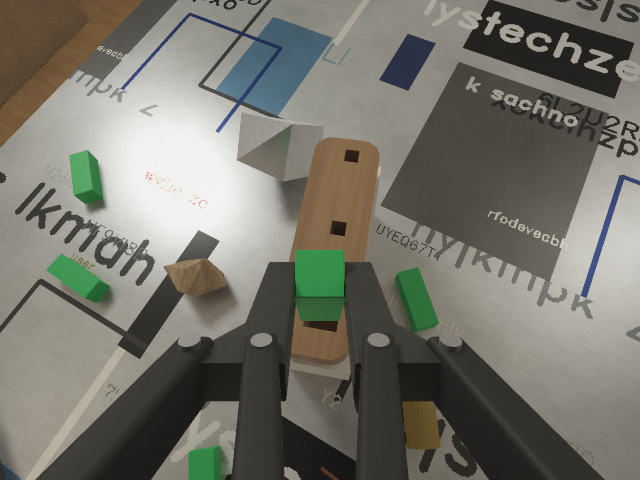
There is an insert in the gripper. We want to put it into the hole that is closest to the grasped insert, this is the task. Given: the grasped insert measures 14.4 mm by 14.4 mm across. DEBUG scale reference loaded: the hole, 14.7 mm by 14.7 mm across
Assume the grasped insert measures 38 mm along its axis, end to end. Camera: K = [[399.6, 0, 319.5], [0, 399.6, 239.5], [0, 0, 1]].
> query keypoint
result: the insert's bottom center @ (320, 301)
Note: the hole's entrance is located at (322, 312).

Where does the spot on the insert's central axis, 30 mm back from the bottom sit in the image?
(320, 280)
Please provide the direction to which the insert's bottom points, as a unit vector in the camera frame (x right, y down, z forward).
[0.00, 0.36, 0.93]
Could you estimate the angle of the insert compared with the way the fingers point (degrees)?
45.3°
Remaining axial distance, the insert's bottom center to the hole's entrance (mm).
Unclear from nearly end-on: roughly 24 to 43 mm. A look from the side would help.
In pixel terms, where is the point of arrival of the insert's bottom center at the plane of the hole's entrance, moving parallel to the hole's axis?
(323, 317)
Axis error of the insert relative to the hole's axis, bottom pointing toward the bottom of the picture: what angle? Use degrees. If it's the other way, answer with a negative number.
-1.2
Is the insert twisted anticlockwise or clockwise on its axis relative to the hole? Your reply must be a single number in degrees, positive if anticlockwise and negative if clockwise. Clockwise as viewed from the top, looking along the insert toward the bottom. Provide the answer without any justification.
10.5
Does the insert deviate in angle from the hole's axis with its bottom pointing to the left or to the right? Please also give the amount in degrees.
Left, 3.0°
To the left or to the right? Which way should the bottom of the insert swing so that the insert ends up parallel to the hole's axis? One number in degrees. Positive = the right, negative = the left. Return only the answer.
3.0
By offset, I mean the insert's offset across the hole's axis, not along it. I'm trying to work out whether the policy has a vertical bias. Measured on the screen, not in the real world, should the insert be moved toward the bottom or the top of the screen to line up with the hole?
Top
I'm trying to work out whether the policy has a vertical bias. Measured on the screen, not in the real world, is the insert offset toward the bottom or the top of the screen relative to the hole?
Bottom
